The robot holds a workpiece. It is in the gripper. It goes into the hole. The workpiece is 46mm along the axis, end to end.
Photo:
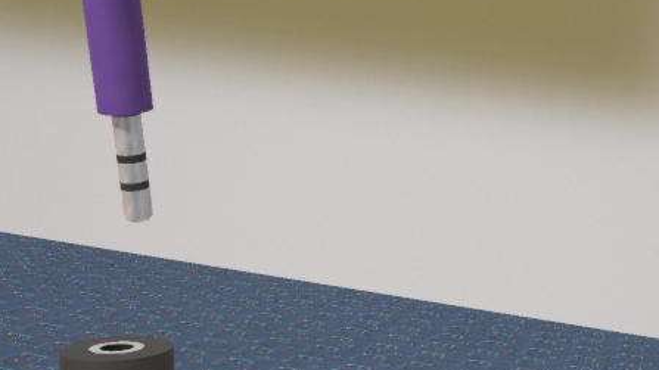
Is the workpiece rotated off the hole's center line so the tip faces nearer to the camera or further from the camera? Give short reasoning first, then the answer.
If it were straight, the workpiece would be seen about 84° from end-on
It's seen about 73° from end-on
Its tail end leans 84 - 73 = 11° nearer to the camera, so its tip points further from the camera
Answer: Further
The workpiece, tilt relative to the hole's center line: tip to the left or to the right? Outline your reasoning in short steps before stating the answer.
Tip at [139, 219]
20 mm back along its center line: [119, 60]
If it were straight, that would be at [133, 58]
The difference has a component of 14.8 px to the left
At about 8.53 px/mm, that's 14.8 / 8.53 = 1.7 mm
Its tail end leans asin(1.7 / 20) = 5° that way, so its tip points to the right
Answer: Right
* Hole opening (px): [116, 347]
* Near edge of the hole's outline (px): [116, 351]
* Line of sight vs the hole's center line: 77°
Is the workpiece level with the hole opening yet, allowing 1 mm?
No
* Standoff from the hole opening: 16.2 mm
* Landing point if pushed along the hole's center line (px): [143, 345]
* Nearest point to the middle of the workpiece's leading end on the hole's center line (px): [112, 220]
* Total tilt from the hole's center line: 12°
